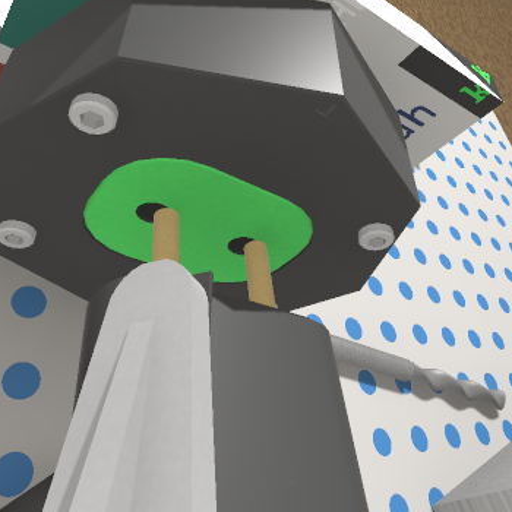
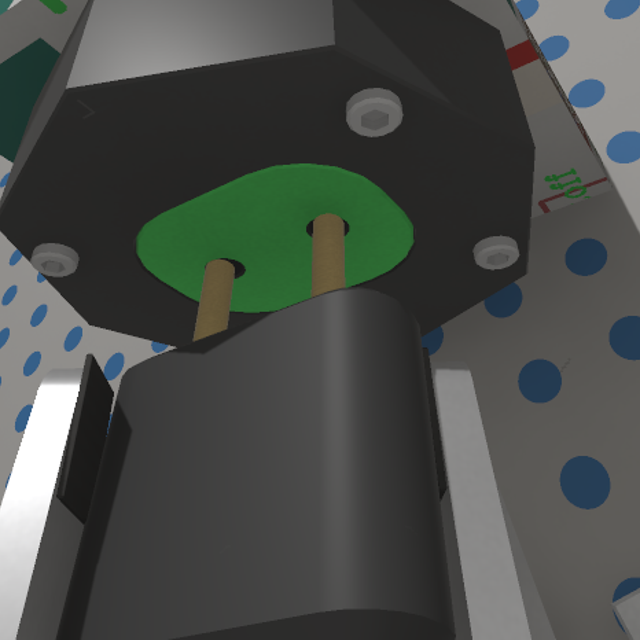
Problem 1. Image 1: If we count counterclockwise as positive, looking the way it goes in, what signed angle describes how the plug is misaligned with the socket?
-1.8°
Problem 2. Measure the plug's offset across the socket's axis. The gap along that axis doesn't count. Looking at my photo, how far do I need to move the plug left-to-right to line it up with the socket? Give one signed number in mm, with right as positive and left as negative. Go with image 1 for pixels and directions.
-2 mm
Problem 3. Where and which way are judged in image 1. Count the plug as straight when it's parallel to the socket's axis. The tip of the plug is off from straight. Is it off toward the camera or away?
away
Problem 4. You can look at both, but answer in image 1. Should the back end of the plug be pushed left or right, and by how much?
Left, 5.9°
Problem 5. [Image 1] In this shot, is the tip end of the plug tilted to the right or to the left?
It's tilted to the left.
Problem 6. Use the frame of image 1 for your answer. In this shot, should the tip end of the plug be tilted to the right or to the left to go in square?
It should be tilted to the right.
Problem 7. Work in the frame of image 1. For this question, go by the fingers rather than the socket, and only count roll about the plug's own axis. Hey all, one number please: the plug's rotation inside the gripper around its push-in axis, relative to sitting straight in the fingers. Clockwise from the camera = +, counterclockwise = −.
-31.7°
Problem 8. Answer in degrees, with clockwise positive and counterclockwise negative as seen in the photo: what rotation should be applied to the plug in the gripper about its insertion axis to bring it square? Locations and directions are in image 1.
+31.7°
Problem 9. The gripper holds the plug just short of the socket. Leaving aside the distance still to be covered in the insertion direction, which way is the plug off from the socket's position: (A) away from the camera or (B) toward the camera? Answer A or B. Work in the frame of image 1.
B
